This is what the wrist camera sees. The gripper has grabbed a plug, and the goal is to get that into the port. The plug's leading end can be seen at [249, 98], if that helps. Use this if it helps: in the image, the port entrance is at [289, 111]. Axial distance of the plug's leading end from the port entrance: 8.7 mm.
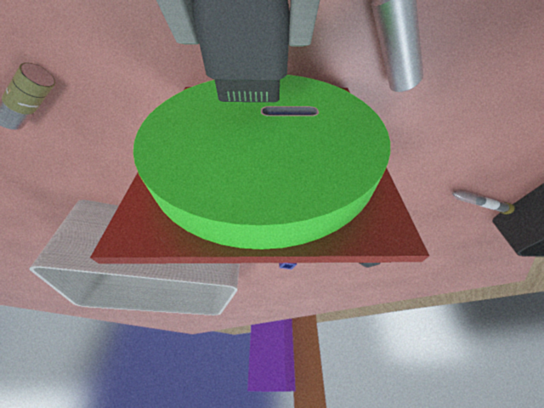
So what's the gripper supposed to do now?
Move the plug 16.0 mm right and 6.8 mm away from the camera. Then guide it straight in.
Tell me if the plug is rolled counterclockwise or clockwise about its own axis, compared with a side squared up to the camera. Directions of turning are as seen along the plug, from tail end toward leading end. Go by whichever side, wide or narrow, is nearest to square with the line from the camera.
Clockwise
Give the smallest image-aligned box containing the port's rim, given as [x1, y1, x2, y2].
[262, 107, 317, 115]
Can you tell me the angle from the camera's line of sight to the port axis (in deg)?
61 deg
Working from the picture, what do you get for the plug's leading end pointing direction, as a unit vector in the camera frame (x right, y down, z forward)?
[-0.01, 0.64, 0.77]
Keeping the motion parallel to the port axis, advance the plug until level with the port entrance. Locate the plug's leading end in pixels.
[250, 119]
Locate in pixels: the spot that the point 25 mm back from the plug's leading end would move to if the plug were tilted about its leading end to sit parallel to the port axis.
[241, 11]
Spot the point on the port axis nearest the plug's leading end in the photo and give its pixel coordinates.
[290, 90]
